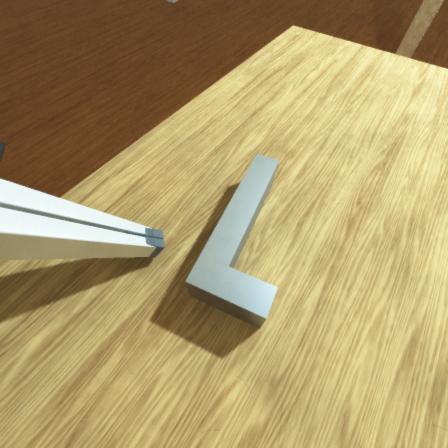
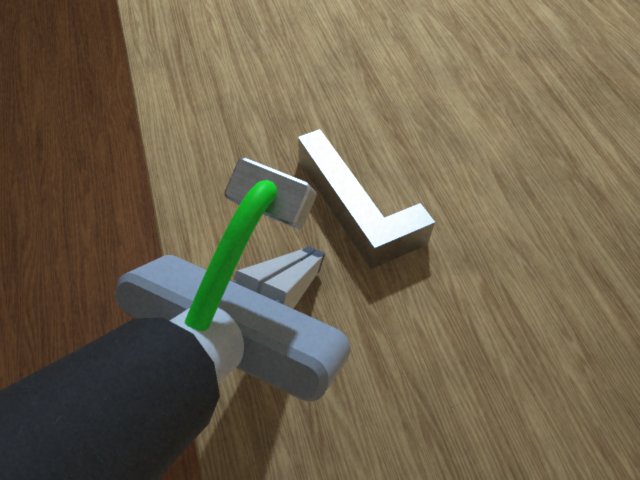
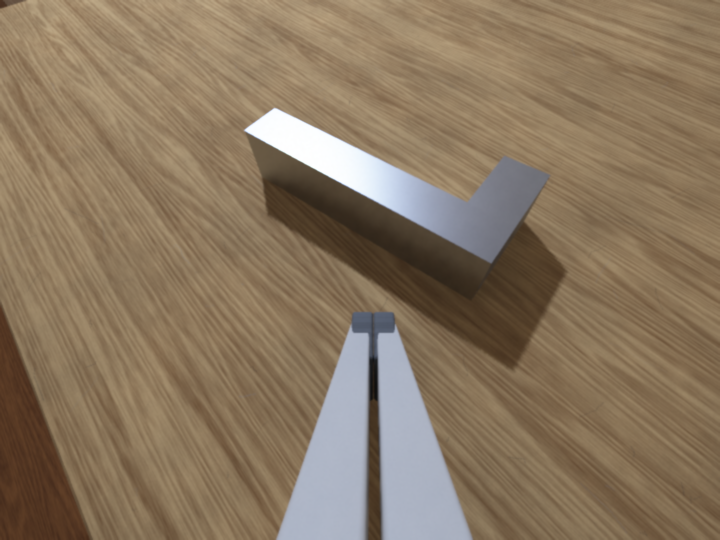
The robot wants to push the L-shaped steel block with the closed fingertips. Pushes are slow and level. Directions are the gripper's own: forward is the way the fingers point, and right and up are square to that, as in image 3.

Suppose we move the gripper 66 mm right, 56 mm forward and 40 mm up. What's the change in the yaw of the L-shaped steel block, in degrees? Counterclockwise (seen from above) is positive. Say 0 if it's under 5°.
34
